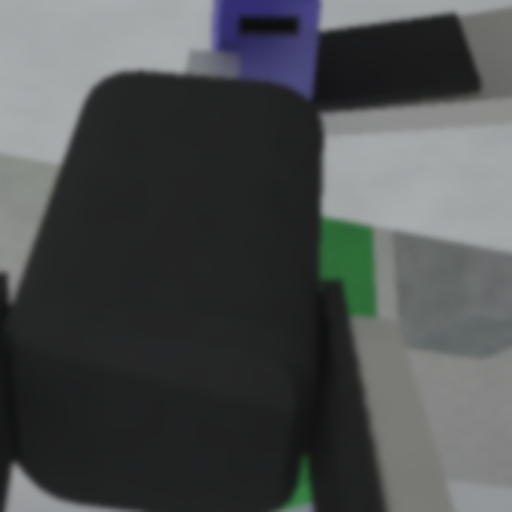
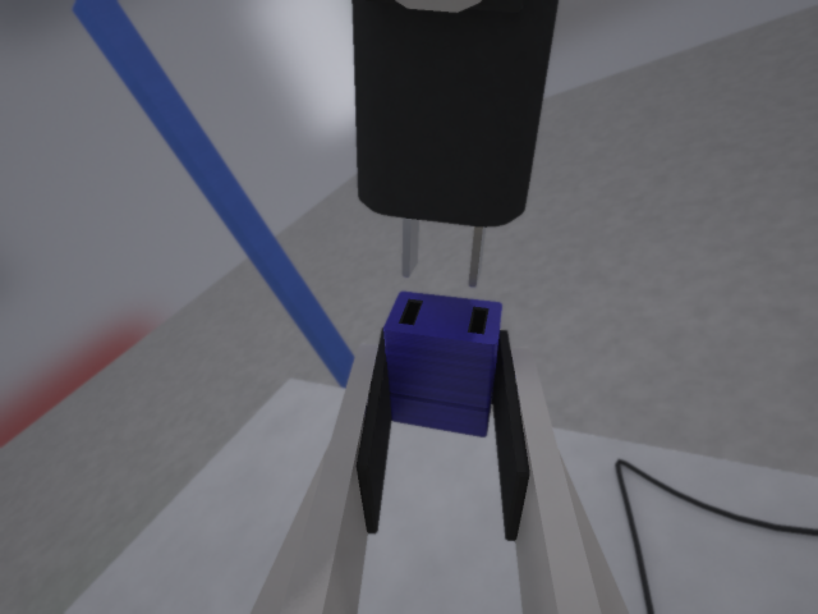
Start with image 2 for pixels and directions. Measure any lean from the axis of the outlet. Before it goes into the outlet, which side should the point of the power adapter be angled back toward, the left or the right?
It should be angled back toward the right.
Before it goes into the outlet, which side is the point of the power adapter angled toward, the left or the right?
It's angled toward the left.
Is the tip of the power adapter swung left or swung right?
It's swung left.
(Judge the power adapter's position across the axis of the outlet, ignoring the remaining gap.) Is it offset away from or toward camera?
Away
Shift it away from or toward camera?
Toward
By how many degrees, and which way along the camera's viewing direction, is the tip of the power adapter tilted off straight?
6° toward the camera
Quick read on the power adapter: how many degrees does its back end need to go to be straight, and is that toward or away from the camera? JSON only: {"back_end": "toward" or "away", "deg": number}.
{"back_end": "toward", "deg": 6}
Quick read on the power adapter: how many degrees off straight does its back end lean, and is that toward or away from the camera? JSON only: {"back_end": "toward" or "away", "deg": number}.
{"back_end": "away", "deg": 6}
